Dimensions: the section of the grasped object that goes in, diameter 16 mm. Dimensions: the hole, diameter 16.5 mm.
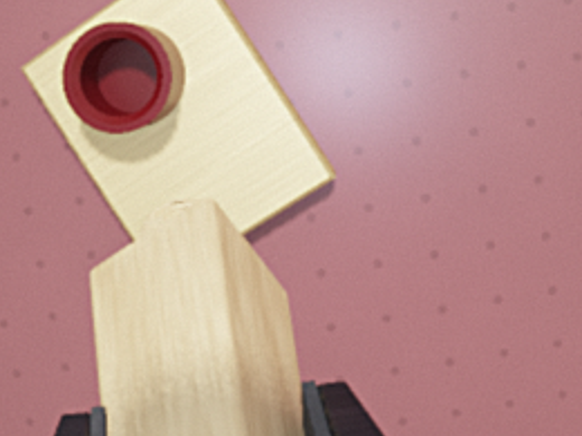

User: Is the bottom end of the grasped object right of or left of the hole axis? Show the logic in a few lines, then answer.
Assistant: Tip at [184, 238], hole at [115, 77]
Gap along the axis ≈ 33.1 mm
Pushed straight in, it lands at [211, 206]
Its miss has a component of 94.3 px right
Scale that way ≈ 4.81 px/mm
Offset = 94.3 / 4.81 = 19.6 mm
So: right
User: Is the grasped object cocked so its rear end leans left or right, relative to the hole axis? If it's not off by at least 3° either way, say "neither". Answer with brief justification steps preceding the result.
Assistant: Tip at [184, 238]
30 mm back along its center line: [196, 338]
If it were straight, that would be at [147, 280]
The difference has a component of 44.4 px right
At about 7.05 px/mm, that's 44.4 / 7.05 = 6.3 mm
Its rear end leans asin(6.3 / 30) = 12° that way, so its tip points left
So: right
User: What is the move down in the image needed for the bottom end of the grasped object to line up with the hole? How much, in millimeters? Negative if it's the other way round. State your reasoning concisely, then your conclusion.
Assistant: Tip at [184, 238], hole at [115, 77]
Gap along the axis ≈ 33.1 mm
Pushed straight in, it lands at [211, 206]
Its miss has a component of 130.0 px down in the image
Scale that way ≈ 4.88 px/mm
Offset = 130.0 / 4.88 = 26.6 mm
So: -26.6
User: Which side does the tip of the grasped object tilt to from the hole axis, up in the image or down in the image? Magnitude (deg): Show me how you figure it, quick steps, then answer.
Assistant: Tip at [184, 238]
30 mm back along its center line: [196, 338]
If it were straight, that would be at [147, 280]
The difference has a component of 61.1 px down in the image
At about 6.91 px/mm, that's 61.1 / 6.91 = 8.8 mm
Its rear end leans asin(8.8 / 30) = 17° that way, so its tip points up in the image
So: up, 17°
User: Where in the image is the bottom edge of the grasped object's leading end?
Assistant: [184, 275]
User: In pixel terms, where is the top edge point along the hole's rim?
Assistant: [115, 37]
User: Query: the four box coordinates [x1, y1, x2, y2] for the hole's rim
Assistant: [77, 37, 155, 117]
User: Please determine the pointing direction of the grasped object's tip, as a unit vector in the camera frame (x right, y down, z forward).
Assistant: [-0.13, -0.49, 0.86]
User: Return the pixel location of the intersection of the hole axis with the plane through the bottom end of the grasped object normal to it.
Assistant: [68, 82]
